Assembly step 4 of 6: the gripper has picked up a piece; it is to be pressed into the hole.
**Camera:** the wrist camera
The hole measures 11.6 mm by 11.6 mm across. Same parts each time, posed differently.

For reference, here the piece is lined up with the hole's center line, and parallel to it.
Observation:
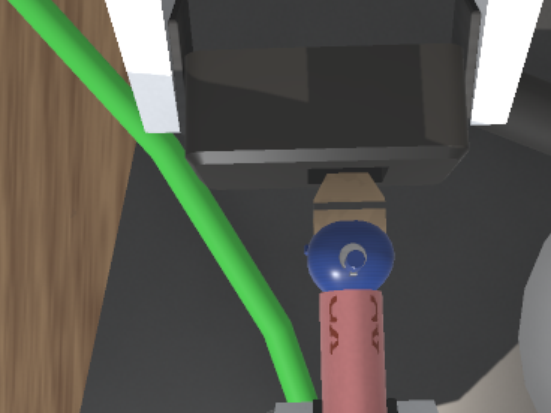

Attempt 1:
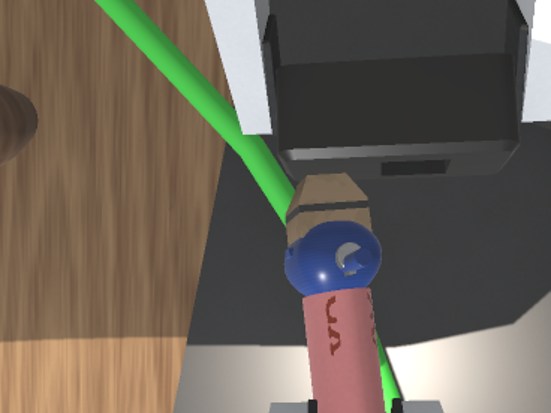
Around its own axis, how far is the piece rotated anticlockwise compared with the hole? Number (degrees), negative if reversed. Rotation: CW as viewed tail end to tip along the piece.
-18
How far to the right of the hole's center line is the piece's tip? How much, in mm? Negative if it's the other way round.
-15
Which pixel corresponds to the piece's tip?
(321, 178)
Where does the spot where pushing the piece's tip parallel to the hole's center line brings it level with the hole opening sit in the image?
(320, 143)

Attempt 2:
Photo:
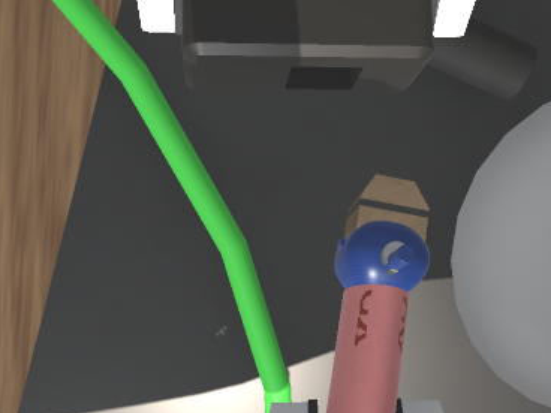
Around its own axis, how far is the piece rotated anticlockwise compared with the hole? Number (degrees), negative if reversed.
-1
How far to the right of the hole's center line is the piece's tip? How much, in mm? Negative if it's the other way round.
10
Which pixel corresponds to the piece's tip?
(390, 182)
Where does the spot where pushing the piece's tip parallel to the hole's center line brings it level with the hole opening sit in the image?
(385, 61)

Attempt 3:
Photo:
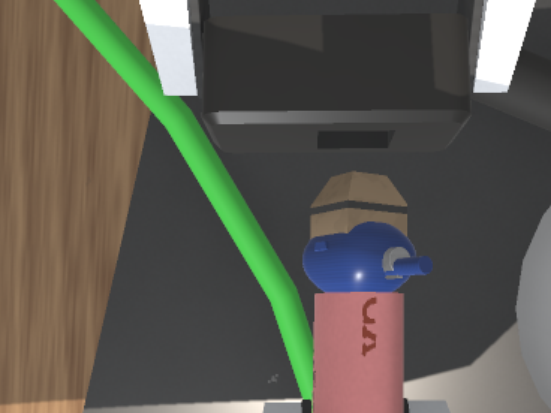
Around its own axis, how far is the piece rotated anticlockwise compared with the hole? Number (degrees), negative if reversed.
-30
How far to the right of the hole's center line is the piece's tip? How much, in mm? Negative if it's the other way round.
1
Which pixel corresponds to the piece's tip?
(358, 176)
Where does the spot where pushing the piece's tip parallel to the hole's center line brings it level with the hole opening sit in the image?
(357, 130)

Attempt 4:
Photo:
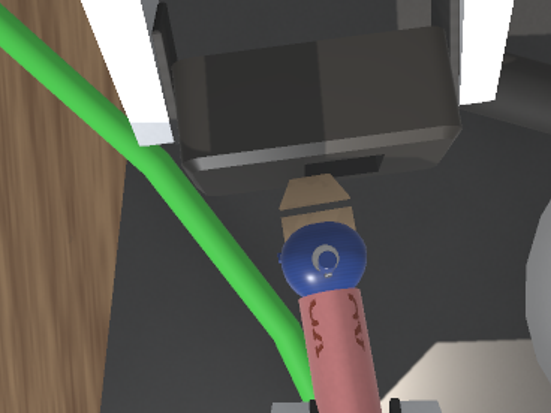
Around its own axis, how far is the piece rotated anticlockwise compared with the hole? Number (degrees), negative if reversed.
0
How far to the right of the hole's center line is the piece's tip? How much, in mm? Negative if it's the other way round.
-5
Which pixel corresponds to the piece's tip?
(309, 180)
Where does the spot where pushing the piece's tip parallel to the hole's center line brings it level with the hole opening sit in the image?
(308, 172)

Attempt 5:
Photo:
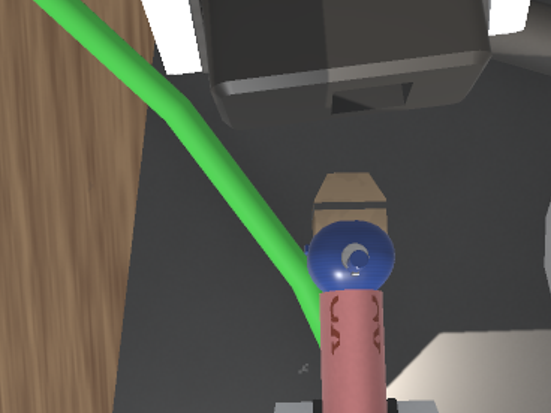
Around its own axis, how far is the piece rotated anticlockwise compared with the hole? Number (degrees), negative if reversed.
-2
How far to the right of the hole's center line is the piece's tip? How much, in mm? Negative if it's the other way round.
-5
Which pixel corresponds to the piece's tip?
(346, 177)
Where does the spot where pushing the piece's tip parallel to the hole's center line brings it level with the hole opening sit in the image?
(337, 105)

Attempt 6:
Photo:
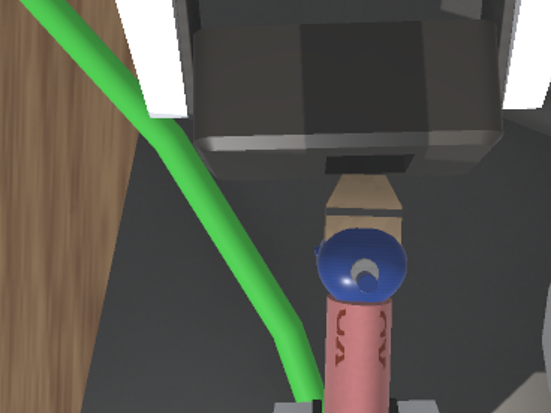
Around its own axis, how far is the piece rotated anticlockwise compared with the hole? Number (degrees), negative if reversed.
0
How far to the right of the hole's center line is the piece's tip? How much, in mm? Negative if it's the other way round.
-1
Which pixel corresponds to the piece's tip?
(362, 175)
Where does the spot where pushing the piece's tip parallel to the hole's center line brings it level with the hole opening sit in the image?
(362, 170)

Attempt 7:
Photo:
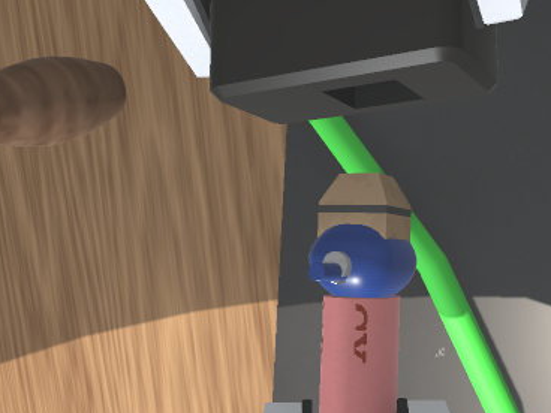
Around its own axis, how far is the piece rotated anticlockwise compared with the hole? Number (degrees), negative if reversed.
-2
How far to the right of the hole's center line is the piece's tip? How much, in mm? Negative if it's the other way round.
-1
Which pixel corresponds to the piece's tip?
(366, 175)
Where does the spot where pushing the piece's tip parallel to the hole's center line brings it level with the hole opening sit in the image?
(365, 92)
